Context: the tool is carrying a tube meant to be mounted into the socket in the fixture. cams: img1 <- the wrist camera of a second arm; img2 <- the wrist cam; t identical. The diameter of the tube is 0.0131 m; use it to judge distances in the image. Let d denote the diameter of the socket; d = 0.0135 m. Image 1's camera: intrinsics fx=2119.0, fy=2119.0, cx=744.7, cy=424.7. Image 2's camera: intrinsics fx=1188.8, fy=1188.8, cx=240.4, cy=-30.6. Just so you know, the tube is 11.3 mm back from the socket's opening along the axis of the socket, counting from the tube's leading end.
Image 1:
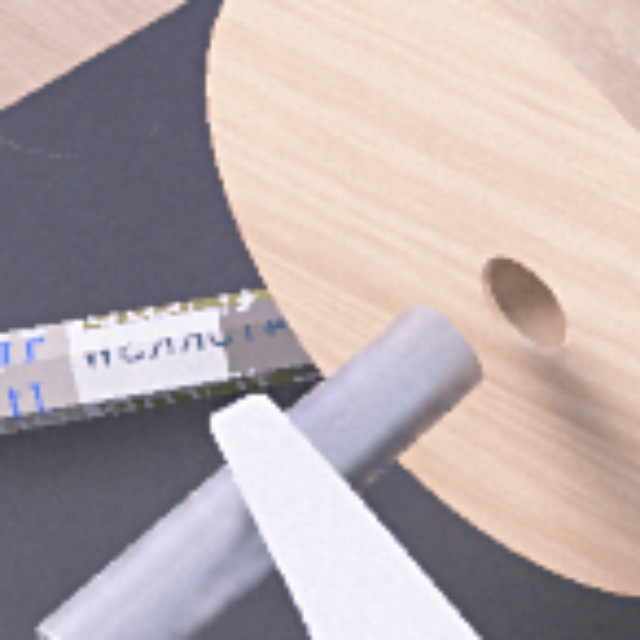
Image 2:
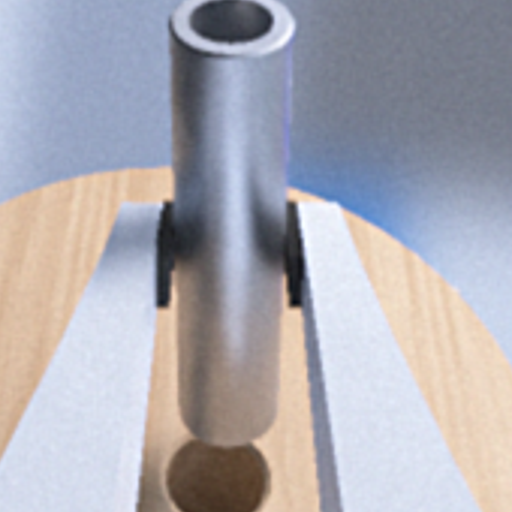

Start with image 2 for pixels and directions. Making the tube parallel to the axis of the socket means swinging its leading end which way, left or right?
Left
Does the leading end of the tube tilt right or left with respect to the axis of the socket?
Right
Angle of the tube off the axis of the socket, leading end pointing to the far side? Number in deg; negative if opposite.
-2
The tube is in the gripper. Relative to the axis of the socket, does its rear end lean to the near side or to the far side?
Far side
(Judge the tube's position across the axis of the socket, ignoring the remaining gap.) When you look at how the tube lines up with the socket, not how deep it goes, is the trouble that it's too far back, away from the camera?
Yes
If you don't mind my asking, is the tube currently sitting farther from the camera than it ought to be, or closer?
farther
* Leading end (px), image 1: [445, 344]
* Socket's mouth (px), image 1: [524, 306]
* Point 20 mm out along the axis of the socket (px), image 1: [416, 394]
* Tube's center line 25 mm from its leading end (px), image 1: [300, 473]
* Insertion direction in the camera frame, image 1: [0.61, -0.57, 0.56]
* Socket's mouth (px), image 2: [216, 476]
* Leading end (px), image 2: [228, 403]
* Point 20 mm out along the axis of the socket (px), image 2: [237, 383]
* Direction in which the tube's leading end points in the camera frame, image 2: [-0.01, 0.86, 0.51]
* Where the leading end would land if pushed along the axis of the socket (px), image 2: [217, 455]
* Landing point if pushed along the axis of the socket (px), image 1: [505, 296]
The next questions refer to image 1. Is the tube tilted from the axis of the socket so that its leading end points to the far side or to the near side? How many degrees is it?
8° to the near side
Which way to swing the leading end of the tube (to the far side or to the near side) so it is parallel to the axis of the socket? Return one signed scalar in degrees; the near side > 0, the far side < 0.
-8
